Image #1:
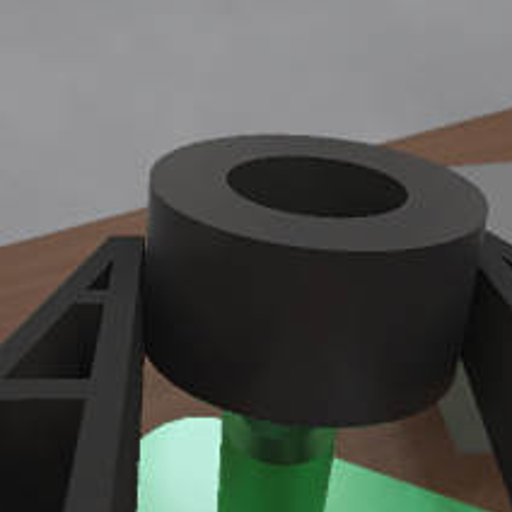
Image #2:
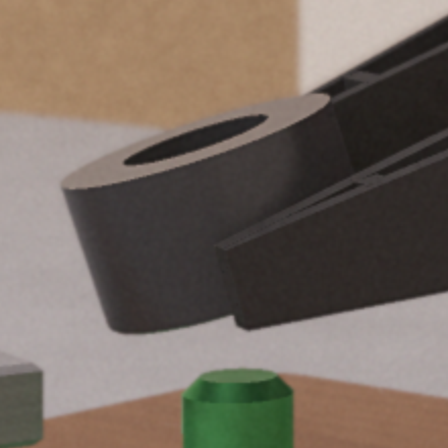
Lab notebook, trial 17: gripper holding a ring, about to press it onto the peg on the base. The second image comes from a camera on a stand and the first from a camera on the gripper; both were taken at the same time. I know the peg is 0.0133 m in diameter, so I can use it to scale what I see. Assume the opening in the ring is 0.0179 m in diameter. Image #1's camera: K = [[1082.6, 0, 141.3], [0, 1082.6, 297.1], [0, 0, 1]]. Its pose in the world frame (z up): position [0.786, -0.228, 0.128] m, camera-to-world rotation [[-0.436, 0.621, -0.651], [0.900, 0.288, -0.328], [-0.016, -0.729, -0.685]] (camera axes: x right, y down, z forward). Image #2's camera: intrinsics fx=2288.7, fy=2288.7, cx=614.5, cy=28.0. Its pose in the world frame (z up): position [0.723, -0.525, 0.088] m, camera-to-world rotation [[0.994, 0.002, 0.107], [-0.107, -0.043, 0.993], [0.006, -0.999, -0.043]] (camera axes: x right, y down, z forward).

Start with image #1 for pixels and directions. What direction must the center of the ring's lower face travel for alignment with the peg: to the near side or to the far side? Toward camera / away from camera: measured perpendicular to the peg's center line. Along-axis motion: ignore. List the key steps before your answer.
Image #1: bottom at (296, 345), peg at (281, 408)
Image #2: bottom at (242, 281), peg at (238, 375)
Let g be the gap along the axis, d the offset away from image #1's camera, and s the offset to the right in image #1
s ≈ 0.9 mm
In image #1 it looks 6.8 mm out along the axis: 0.66 g + 0.75 d = 6.8
In image #2 it looks 11.1 mm out along the axis: 0.98 g - 0.04 d + 0.19 s = 11.1
Solving: g = 11.1 mm, d = -0.7 mm
Answer: far side
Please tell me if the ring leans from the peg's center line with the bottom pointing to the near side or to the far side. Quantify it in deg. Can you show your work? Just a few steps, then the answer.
Bottom at (296, 345)
10 mm back along its center line: (307, 259)
If it were straight, that would be at (304, 275)
The difference has a component of 20.1 px to the far side
At about 6.54 px/mm, that's 20.1 / 6.54 = 3.1 mm
Its back end leans asin(3.1 / 10) = 18° that way, so its bottom points to the near side
Answer: near side, 18 deg
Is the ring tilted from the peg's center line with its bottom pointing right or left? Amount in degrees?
0 deg
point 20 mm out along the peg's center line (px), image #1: (295, 278)
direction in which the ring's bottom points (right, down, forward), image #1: [-0.05, 0.90, 0.43]
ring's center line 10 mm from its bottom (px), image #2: (216, 203)
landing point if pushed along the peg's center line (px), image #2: (242, 373)
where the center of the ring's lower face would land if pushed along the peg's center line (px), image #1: (288, 414)
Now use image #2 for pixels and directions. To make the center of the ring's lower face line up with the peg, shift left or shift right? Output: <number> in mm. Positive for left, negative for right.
+0.5
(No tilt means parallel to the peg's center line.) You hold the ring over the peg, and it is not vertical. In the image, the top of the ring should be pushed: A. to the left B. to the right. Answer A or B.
B
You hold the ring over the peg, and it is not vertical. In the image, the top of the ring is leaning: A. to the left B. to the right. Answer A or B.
A
